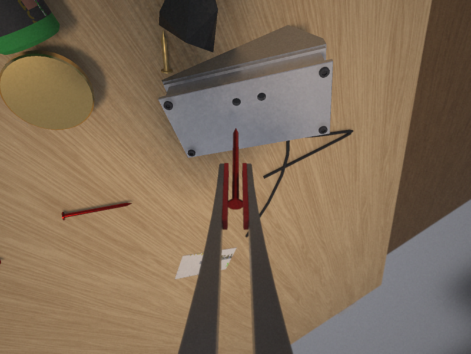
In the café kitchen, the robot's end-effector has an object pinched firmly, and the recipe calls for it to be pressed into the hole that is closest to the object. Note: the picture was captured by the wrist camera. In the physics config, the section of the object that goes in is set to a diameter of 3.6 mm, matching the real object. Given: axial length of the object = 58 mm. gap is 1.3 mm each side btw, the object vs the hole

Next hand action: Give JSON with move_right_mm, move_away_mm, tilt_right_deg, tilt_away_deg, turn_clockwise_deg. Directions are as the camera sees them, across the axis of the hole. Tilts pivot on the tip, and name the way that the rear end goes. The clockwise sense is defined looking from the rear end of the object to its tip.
{"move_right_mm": 0.2, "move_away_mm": 0.0, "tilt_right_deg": 0, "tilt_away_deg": 0, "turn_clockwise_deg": 0}
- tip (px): (235, 128)
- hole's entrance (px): (236, 101)
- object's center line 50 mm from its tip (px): (235, 191)
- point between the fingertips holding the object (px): (235, 168)
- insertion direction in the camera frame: [0.01, -0.74, 0.67]
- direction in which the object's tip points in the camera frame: [0.00, -0.74, 0.67]
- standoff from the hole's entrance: 29.8 mm
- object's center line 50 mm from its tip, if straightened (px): (235, 191)
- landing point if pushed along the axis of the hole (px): (236, 101)
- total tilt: 0.1°
